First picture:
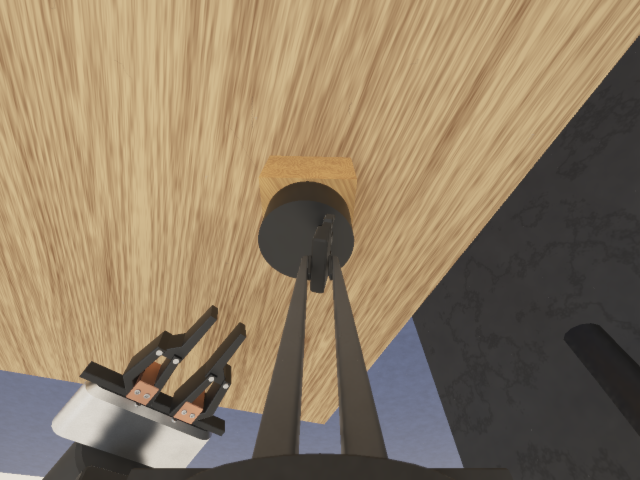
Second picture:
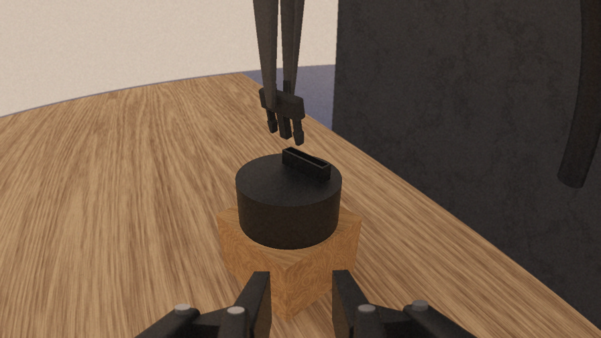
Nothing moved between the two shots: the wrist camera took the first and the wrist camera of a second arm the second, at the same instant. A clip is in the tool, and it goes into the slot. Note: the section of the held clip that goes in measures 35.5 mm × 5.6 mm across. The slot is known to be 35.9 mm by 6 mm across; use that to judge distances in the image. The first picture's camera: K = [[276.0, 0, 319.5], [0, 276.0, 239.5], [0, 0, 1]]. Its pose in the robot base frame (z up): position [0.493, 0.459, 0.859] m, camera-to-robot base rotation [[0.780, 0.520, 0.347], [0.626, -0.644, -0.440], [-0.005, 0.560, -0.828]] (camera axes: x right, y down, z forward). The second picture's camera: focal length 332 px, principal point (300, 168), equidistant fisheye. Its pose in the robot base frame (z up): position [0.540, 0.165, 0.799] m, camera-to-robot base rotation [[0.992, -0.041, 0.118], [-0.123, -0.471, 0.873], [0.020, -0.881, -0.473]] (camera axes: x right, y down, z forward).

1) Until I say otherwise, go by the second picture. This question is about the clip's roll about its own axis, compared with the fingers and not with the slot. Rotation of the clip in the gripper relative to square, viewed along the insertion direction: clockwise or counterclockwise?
Clockwise

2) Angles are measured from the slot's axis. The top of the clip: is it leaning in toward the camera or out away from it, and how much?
In toward the camera, 8 degrees

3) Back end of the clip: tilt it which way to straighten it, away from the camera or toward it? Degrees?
Away from the camera, 8°

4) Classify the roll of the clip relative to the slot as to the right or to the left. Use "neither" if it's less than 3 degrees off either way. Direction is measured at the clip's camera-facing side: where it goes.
neither

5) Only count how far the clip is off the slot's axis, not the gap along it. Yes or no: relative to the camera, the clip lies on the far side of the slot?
Yes

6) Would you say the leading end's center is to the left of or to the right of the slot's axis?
left

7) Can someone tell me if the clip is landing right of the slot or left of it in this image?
It's landing left of it.

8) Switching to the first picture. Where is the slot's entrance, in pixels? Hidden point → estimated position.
(323, 256)

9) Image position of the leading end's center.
(328, 235)

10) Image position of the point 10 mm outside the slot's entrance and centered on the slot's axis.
(323, 264)

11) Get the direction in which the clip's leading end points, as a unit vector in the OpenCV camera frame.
[0.20, -0.55, 0.81]

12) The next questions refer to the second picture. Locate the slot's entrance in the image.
(305, 156)

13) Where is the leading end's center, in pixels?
(286, 137)

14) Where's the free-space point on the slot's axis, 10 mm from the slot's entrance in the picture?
(306, 142)

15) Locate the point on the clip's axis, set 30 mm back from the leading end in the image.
(280, 99)

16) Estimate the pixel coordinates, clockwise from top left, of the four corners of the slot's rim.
(284, 149), (290, 147), (328, 164), (322, 166)

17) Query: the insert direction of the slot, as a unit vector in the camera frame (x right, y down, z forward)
[-0.02, 0.88, 0.47]

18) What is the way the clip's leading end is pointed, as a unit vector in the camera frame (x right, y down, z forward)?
[0.11, 0.80, 0.59]

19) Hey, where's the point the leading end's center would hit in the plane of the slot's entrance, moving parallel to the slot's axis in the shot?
(286, 145)

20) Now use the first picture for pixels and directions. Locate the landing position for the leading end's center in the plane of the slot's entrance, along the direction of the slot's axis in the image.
(328, 230)

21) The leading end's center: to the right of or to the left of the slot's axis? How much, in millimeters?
right, 3.7 mm

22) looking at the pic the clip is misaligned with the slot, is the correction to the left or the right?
to the left
